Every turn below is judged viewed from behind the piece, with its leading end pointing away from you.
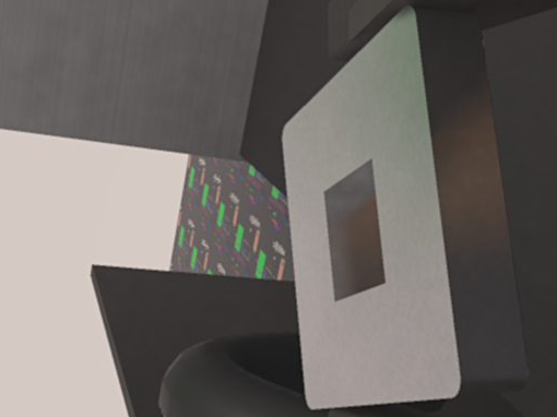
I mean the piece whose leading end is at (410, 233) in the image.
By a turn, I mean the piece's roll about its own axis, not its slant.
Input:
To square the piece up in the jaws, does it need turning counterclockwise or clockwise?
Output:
clockwise
